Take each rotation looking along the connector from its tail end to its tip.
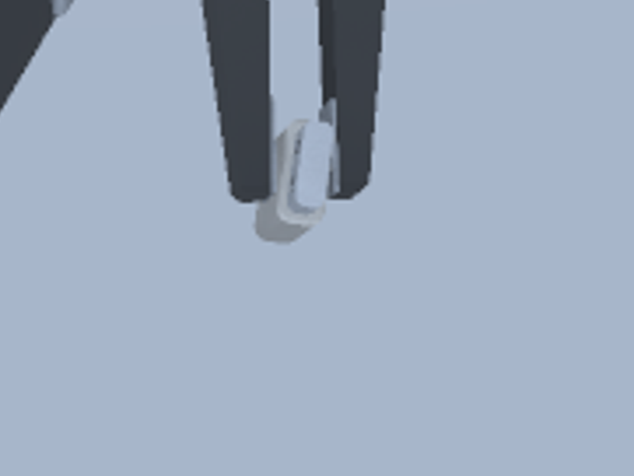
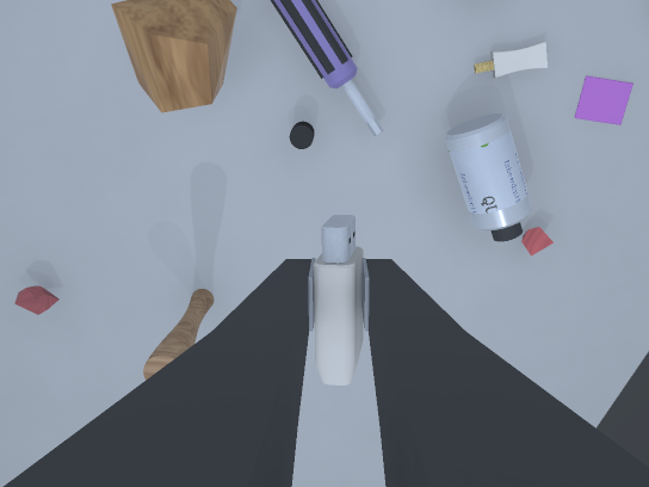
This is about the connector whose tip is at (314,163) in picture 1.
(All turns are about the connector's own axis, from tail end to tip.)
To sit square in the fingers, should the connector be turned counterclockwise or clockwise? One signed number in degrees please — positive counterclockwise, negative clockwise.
-9

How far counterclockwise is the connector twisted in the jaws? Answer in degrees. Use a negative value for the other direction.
9

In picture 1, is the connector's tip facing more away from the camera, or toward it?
toward
